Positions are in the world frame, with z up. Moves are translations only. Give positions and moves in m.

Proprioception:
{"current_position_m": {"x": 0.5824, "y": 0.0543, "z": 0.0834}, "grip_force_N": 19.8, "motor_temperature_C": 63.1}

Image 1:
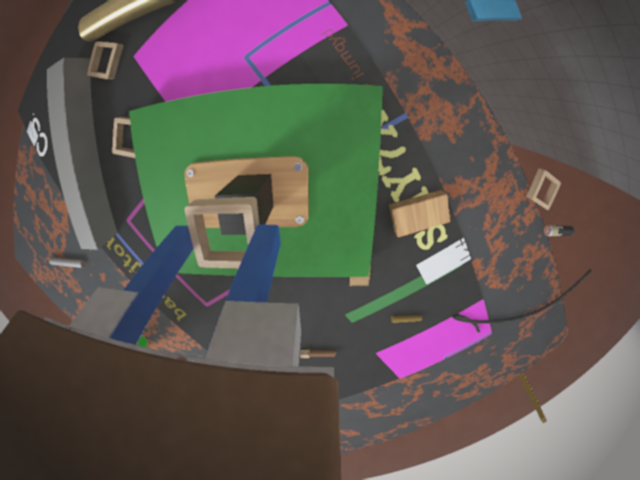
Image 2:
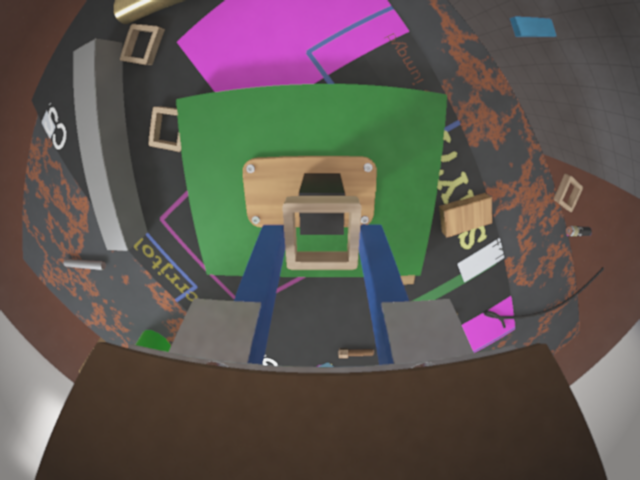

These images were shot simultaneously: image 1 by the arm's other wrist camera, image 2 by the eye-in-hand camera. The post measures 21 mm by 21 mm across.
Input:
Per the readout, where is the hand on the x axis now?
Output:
0.5824 m
